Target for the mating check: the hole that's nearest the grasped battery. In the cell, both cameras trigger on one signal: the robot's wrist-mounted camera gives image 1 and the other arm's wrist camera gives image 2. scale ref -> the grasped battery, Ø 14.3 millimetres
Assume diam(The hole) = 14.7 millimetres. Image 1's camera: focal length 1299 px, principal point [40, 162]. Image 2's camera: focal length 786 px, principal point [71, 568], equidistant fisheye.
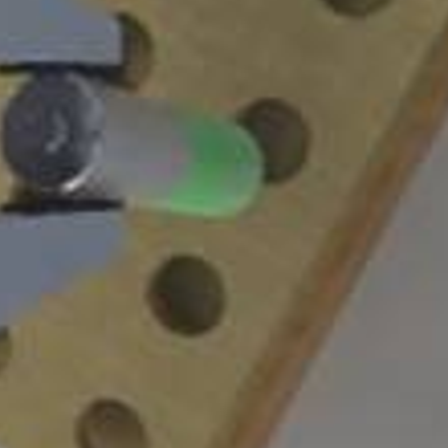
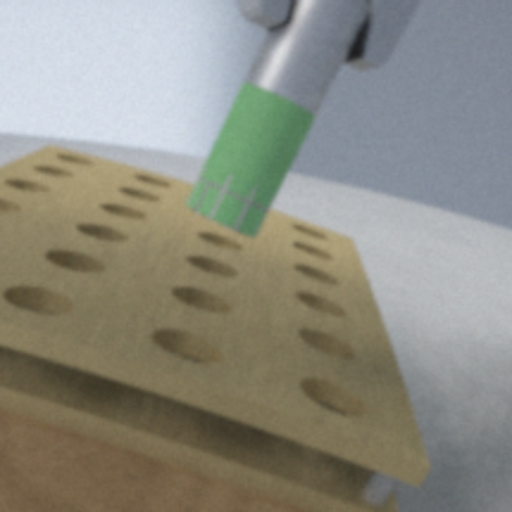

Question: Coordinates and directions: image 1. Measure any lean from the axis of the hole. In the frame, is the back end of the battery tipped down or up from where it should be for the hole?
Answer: up
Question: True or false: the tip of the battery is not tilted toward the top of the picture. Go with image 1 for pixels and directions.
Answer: True
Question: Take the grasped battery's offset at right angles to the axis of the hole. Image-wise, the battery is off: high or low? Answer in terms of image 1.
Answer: Low
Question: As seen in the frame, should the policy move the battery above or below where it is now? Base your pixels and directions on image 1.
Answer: Above
